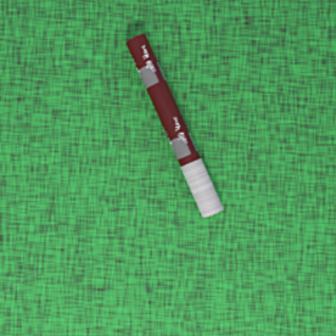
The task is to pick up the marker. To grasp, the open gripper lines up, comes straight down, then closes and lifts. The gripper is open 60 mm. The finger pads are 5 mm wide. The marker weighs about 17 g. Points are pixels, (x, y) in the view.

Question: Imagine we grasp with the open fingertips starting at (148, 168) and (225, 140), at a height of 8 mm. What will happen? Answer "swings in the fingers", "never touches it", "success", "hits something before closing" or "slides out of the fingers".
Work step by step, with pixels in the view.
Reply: Way in: clear.
The fingers overlap it by 9 mm from their tips.
Width at the pads: 16 mm
Once gripped, the pads press on it head-on.
Weight: about 17 g
Center of mass: (174, 125), 23 mm horizontally from the middle of where it's gripped
The pads can hold that.
Answer: success
